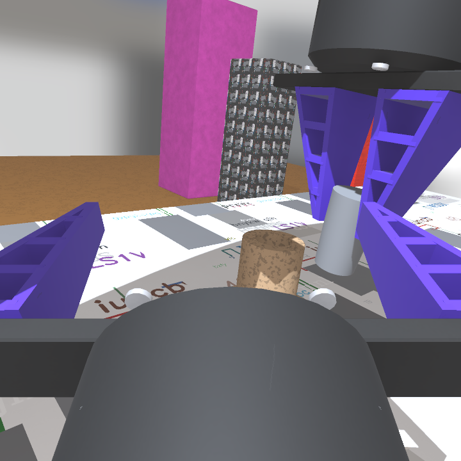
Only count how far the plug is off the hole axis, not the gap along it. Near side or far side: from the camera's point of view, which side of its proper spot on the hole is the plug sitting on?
Near side

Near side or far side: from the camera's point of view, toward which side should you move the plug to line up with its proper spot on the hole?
Far side

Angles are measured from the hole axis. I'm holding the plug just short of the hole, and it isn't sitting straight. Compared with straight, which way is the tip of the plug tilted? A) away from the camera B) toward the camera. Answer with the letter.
A

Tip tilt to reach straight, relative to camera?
4° toward the camera.

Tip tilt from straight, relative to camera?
4° away from the camera.

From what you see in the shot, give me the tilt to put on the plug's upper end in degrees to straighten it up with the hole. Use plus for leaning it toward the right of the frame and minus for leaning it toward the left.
-6°

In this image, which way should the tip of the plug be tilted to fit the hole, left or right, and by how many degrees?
Right, 6 degrees

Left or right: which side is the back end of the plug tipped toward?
Right

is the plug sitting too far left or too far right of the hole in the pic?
too far right

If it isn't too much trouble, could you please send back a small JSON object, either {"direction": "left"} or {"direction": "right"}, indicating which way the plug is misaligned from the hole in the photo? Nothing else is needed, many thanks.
{"direction": "right"}

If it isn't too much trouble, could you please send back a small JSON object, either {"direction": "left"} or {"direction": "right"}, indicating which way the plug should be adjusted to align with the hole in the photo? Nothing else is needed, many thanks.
{"direction": "left"}
